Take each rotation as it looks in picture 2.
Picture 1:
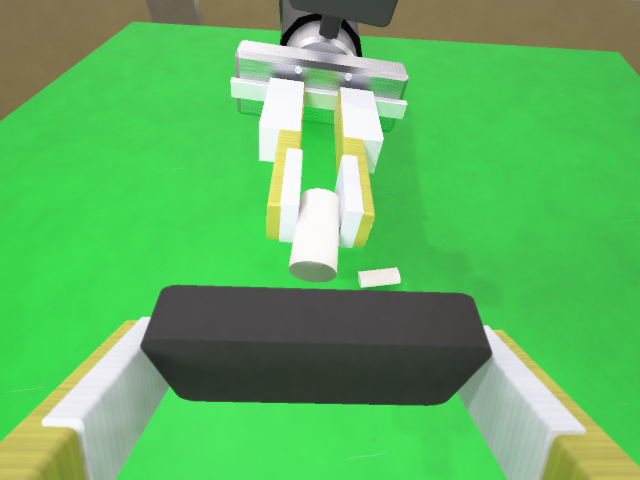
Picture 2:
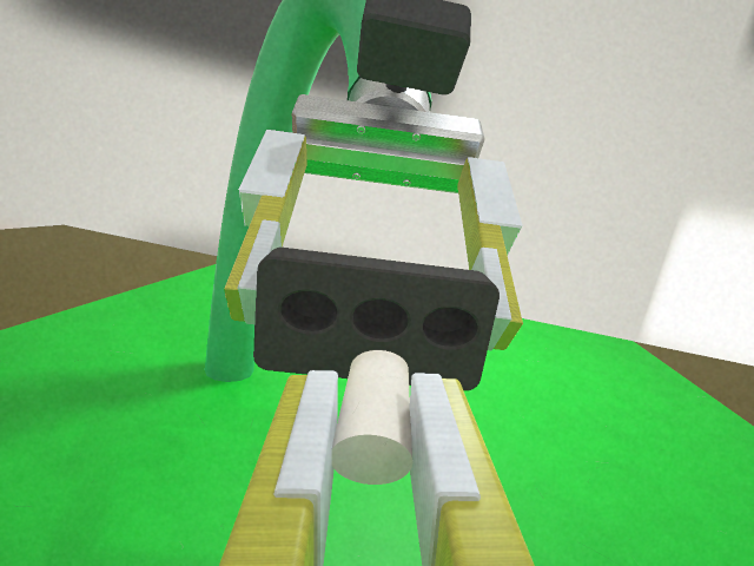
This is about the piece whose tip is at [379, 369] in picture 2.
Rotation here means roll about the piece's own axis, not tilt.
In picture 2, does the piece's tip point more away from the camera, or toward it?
away
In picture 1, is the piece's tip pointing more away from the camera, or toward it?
toward
